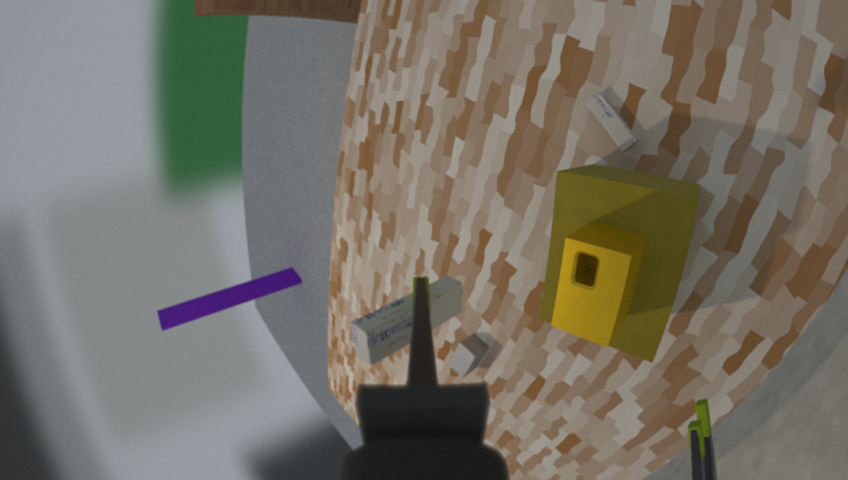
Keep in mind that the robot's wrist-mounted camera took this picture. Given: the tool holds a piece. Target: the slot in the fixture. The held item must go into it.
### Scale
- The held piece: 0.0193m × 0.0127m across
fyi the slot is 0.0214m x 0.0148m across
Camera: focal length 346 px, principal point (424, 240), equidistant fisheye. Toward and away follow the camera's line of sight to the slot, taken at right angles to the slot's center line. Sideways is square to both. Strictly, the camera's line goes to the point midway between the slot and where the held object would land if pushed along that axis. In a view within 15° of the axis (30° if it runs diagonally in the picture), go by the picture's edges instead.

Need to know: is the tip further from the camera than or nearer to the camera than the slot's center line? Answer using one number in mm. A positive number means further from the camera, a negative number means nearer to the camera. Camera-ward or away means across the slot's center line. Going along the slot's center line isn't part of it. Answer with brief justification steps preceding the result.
Tip at (453, 294), slot at (585, 270)
Gap along the axis ≈ 81.6 mm
Pushed straight in, it lands at (528, 253)
Its miss has a component of 37.1 px further from the camera
Scale that way ≈ 1.24 px/mm
Offset = 37.1 / 1.24 = 29.9 mm
So: +29.9
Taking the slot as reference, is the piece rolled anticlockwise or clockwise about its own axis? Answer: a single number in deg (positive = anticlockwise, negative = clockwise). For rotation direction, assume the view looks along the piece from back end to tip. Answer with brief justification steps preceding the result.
Across its tip, its midline runs from (453, 309) to (453, 278)
Matched to the slot, that would run from (453, 309) to (453, 278)
So it's rolled about 0°
So: 0
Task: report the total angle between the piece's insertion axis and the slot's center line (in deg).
2°
